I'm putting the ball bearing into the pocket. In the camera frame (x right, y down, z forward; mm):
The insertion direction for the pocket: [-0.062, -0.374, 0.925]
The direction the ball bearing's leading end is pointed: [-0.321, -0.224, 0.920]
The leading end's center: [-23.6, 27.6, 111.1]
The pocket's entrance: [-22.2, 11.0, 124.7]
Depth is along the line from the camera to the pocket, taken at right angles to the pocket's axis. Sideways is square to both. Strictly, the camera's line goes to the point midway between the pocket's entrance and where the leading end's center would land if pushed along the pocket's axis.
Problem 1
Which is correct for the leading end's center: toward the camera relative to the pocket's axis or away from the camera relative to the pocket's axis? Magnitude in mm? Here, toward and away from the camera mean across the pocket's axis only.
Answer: away, 11 mm

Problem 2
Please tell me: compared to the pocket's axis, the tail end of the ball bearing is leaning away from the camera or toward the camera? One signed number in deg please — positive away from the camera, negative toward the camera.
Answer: -12

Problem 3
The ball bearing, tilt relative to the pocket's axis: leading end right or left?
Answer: left
